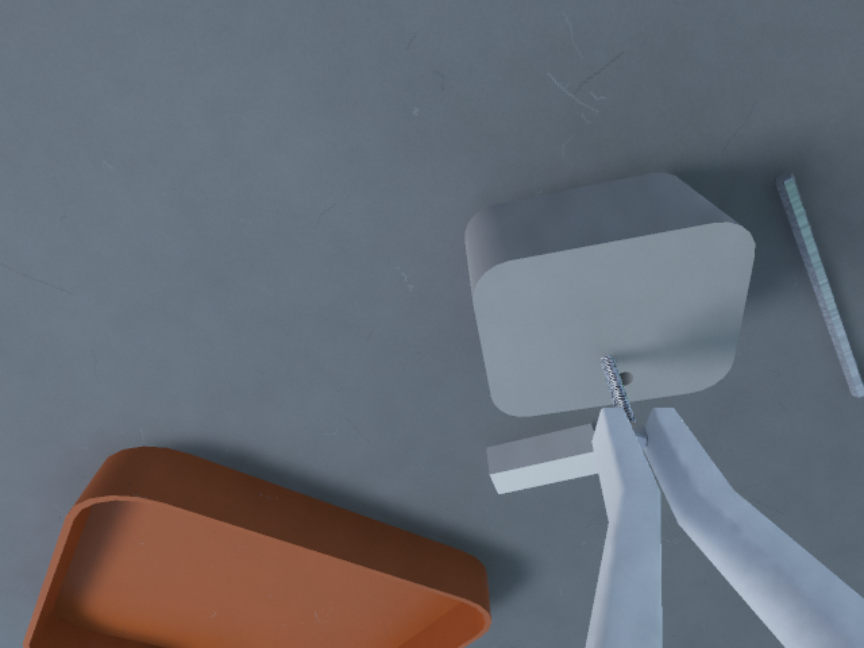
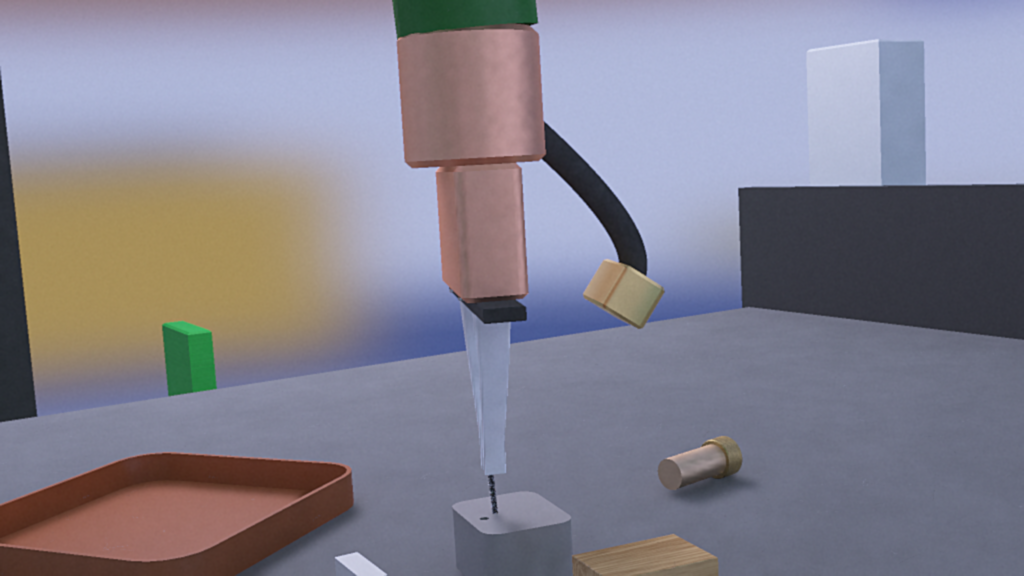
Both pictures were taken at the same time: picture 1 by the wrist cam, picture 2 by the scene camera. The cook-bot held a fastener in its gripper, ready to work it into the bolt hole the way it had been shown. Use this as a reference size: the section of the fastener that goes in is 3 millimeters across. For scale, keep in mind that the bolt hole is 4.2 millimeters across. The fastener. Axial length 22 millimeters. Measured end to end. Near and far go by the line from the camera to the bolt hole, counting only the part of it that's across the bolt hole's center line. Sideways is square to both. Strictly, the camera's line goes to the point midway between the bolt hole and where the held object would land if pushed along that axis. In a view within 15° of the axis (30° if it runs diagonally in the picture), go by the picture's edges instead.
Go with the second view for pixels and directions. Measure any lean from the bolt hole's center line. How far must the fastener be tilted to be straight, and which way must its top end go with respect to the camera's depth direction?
3.9 degrees, top end toward the camera
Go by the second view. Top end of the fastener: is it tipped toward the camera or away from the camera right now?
away
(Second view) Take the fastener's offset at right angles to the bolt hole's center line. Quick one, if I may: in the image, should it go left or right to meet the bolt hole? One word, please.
left
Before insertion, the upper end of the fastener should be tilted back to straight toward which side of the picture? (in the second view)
Right
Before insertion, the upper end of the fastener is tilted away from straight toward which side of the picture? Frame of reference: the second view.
Left
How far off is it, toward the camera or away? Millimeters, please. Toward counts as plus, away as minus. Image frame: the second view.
-5.7 mm
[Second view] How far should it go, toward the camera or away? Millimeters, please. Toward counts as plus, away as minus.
+5.7 mm
